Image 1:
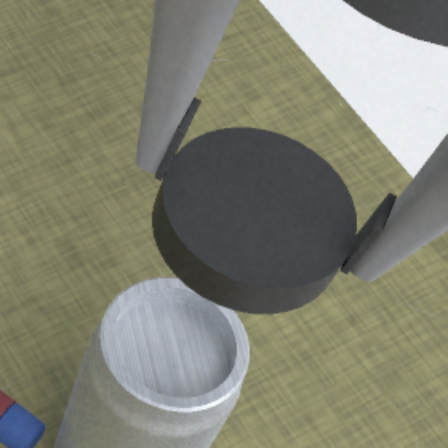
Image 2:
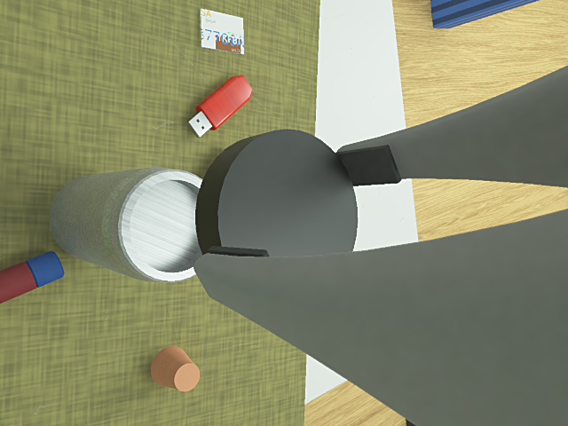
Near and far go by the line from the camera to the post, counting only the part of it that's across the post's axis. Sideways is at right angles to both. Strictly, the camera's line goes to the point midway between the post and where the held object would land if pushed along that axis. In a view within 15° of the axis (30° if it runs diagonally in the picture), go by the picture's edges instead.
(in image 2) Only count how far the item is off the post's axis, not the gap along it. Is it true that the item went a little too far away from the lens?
Yes
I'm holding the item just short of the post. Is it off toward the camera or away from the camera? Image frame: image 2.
It's off away from the camera.
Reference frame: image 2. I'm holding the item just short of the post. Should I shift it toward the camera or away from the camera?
I should shift it toward the camera.
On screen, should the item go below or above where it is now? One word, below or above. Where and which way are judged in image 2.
below
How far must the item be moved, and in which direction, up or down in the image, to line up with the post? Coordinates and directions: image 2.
5.4 mm down
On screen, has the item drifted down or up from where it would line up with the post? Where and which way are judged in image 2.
Up
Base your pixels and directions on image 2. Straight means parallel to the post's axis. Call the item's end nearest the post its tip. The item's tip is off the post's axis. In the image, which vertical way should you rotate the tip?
Up
